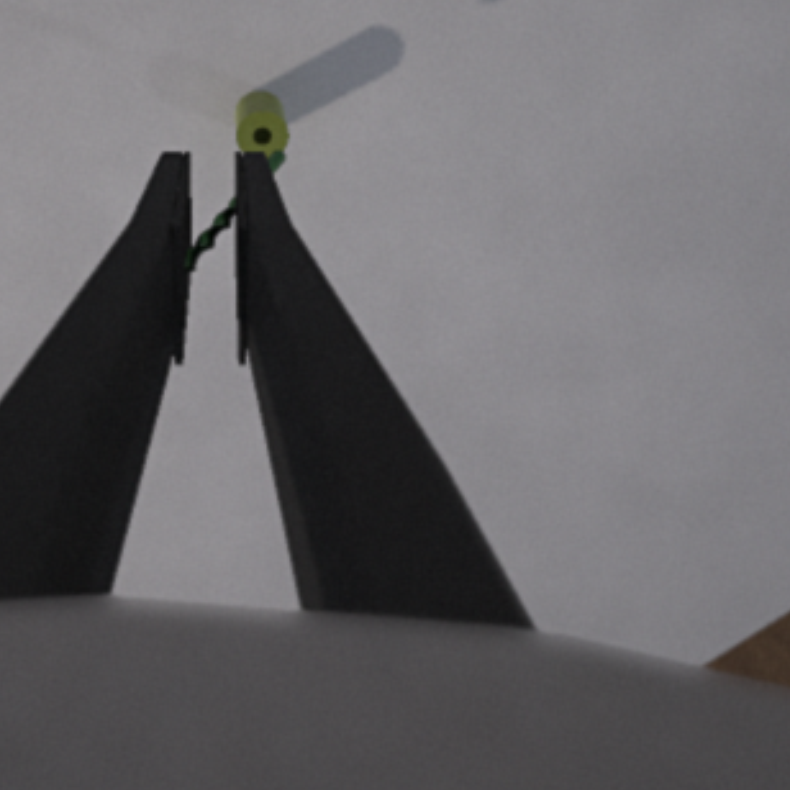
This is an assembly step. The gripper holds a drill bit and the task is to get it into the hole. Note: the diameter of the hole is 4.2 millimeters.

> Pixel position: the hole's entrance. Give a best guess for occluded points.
[262, 136]
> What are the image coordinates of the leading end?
[279, 156]
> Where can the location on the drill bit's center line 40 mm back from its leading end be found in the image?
[208, 240]
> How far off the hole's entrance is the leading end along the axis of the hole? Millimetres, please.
11.5 mm
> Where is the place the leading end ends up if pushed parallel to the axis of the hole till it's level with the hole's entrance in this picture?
[275, 136]
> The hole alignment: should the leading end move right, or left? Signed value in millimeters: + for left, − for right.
2.8
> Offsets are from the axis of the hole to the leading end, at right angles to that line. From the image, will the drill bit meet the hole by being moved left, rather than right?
Yes
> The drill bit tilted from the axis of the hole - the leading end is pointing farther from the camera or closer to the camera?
farther
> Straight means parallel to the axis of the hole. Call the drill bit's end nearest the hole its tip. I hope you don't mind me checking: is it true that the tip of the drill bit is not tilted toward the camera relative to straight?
Yes
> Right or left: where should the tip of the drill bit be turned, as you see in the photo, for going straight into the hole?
left
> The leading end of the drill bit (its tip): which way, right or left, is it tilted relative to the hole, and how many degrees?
Right, 20°
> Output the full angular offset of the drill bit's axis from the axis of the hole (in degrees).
20°
